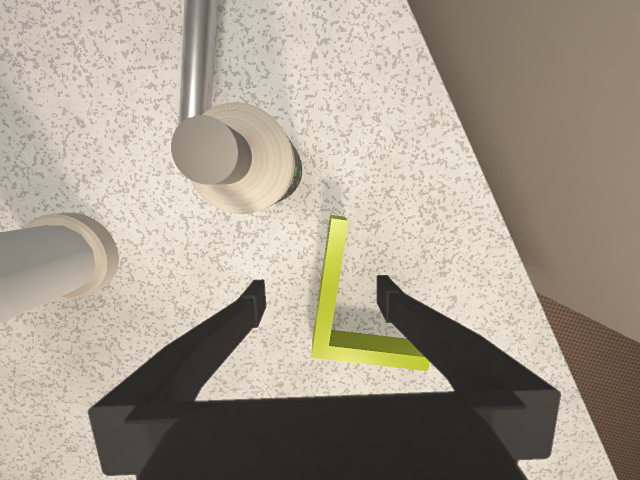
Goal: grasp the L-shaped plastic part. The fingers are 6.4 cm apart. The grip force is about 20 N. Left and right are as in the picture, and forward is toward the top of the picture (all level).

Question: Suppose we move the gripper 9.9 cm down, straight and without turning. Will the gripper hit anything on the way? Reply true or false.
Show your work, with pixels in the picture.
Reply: Path of the gripper's tip: (321, 291) to (319, 250)
Height above the table: 14.3 cm to 4.4 cm
Nothing is in the way.
Answer: false

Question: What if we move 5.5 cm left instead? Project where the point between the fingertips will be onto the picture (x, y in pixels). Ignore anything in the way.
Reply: (226, 291)

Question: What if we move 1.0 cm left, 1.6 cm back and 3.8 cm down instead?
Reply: (306, 292)
